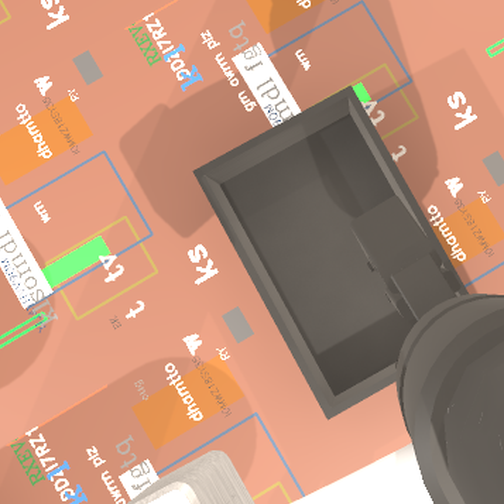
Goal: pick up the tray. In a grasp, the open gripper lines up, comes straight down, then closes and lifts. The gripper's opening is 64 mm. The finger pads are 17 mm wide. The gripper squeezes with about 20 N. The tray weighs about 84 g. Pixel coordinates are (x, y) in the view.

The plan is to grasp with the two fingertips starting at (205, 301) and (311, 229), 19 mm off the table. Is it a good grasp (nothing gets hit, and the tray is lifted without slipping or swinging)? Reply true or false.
true
